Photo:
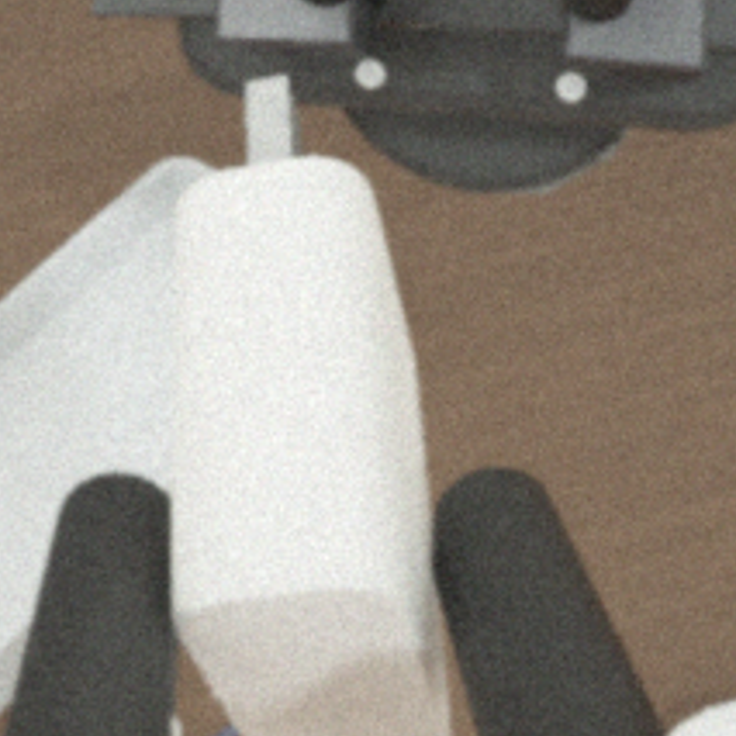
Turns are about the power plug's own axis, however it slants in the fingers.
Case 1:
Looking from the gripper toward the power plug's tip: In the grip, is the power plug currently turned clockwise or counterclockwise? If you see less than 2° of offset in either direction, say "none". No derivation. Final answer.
Counterclockwise
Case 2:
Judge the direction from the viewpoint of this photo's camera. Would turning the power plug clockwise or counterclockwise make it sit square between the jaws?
Clockwise
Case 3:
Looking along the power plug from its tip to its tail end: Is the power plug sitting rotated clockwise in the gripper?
Yes
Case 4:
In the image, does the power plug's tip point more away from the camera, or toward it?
Away
